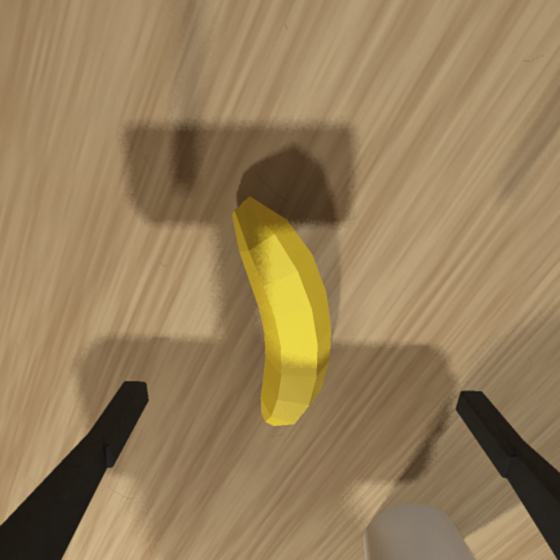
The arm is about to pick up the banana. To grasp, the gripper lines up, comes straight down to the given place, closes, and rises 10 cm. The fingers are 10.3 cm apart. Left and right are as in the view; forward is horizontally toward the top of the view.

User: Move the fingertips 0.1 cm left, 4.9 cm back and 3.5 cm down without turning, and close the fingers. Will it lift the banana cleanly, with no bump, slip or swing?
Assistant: No

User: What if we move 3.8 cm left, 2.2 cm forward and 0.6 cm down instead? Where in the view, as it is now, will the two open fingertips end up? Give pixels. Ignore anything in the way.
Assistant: (28, 324) and (343, 333)

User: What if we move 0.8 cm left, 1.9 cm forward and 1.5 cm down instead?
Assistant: (134, 317) and (422, 326)

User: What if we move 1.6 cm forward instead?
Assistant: (141, 348) and (466, 358)

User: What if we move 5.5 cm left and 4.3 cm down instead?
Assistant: (63, 329) and (290, 335)

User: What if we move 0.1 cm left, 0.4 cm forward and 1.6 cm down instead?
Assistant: (159, 354) and (434, 362)

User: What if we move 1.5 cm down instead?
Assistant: (163, 363) and (436, 371)
